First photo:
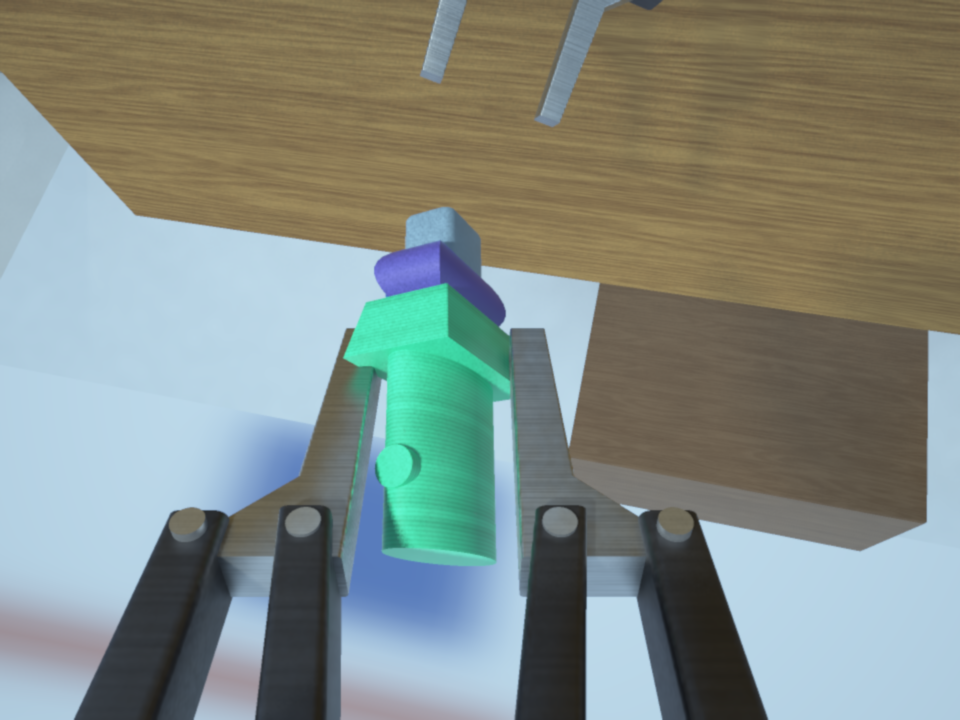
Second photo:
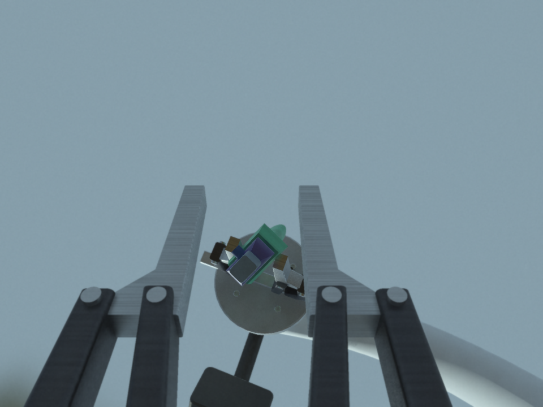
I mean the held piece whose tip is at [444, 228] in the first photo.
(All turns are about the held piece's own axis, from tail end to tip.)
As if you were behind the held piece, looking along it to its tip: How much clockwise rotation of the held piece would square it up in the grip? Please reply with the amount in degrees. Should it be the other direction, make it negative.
26
